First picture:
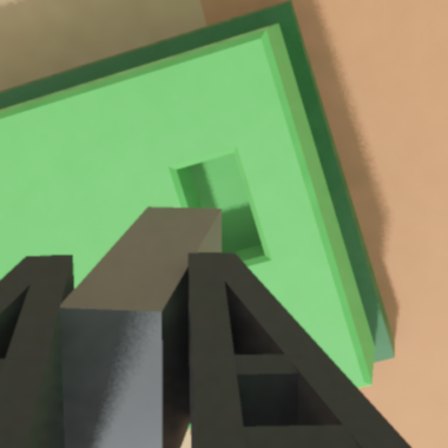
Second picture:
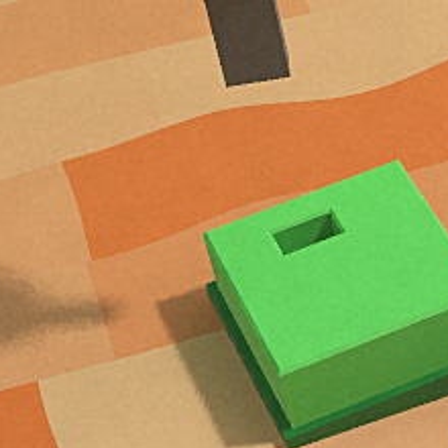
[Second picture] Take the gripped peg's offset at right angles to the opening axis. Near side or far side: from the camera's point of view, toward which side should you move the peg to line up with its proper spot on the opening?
Near side
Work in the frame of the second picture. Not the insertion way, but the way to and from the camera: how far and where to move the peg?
3 mm closer to the camera
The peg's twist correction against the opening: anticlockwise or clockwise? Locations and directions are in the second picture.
The twist correction is anticlockwise.
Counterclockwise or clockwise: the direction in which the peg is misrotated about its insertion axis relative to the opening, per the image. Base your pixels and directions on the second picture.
clockwise
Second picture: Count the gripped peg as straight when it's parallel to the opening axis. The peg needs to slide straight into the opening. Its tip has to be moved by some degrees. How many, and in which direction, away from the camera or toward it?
1.6 degrees, away from the camera.
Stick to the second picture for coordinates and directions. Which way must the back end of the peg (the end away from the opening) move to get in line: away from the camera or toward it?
Toward it
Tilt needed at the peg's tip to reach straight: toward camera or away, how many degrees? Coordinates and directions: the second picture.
Away, 1.6°
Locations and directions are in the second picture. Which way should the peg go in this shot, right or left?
It should go right.
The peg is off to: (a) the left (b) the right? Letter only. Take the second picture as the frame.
a
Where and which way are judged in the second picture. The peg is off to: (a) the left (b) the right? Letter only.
a
